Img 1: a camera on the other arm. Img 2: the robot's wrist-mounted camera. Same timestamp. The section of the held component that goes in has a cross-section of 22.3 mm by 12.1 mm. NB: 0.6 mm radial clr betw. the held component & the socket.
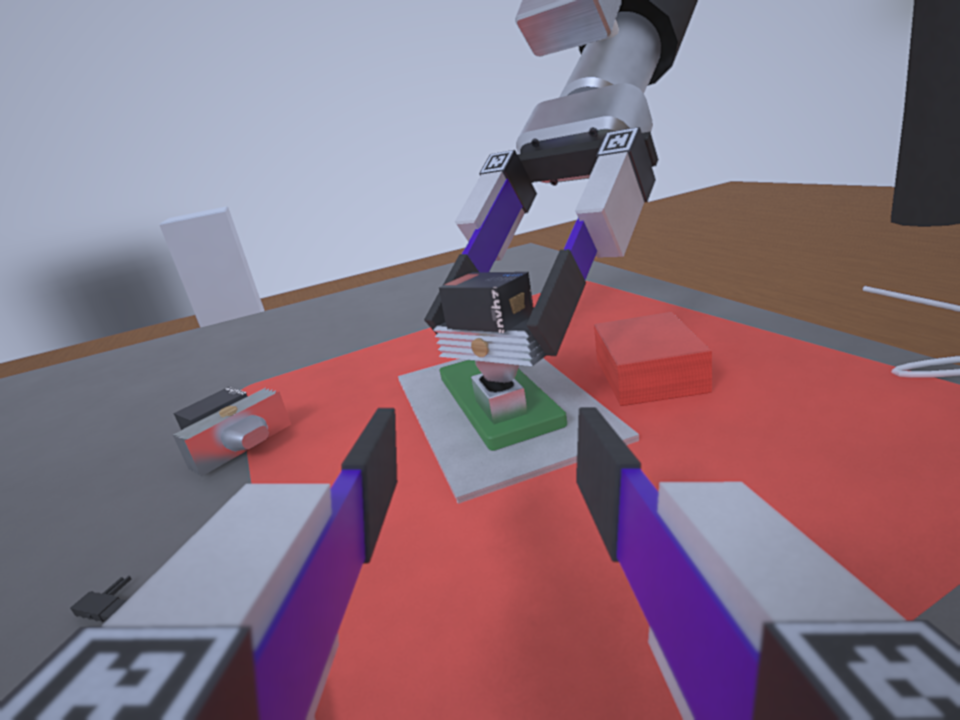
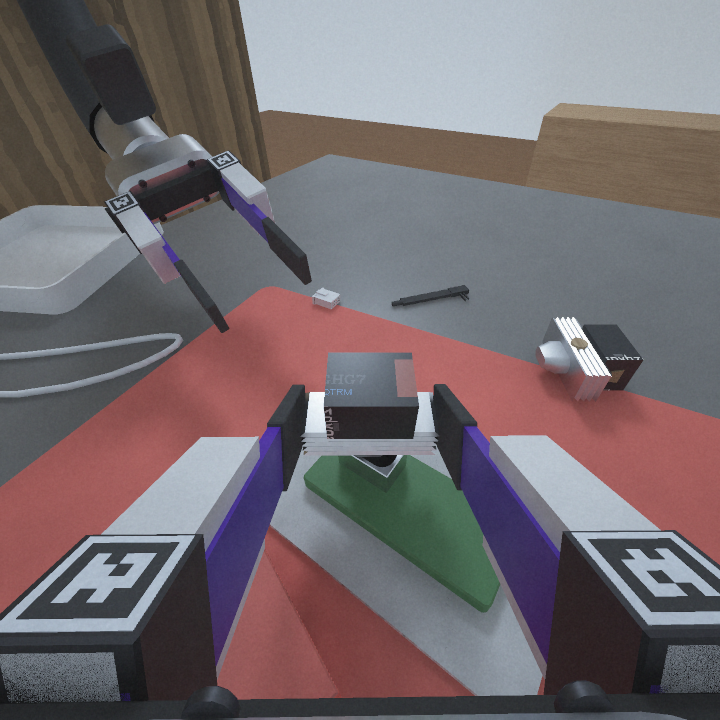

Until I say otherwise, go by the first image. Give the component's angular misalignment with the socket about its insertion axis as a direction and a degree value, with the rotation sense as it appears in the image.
anticlockwise 36 deg
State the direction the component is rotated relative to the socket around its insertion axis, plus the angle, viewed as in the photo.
counterclockwise, 36°
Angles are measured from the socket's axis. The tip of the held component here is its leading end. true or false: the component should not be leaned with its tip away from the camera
false
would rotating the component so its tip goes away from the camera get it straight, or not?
yes
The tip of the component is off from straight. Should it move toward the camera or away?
away
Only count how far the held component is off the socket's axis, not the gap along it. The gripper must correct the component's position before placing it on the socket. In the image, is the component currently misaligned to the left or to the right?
To the right
